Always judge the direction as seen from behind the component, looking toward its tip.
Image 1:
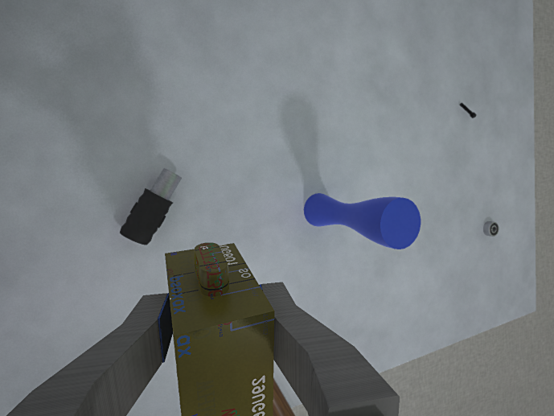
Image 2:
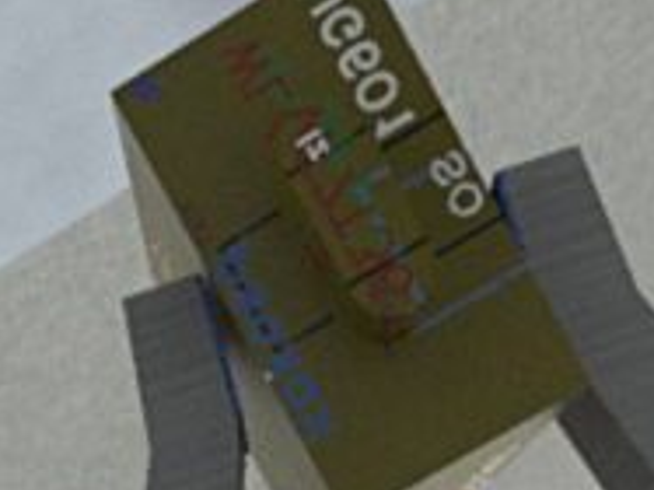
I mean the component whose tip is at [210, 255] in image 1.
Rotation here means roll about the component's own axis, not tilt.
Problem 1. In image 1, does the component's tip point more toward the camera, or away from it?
Toward
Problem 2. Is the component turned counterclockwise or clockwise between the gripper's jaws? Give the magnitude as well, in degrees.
Clockwise, 13°
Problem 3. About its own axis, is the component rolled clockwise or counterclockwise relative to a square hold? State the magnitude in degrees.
Clockwise, 13°
